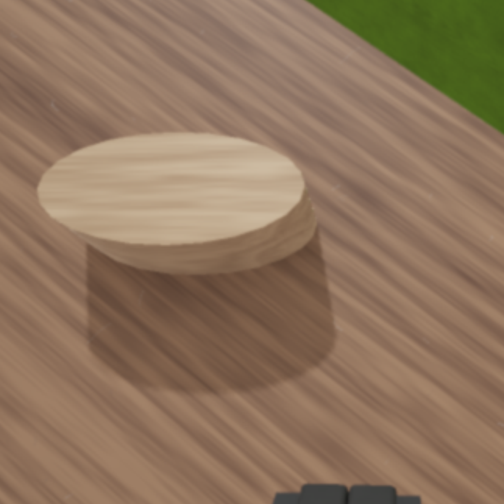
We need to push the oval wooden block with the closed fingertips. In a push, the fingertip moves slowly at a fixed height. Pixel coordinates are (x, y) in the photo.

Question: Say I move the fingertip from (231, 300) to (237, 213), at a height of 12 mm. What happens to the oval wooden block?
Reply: It slides, and turns counterclockwise by about 25° (seen from above).
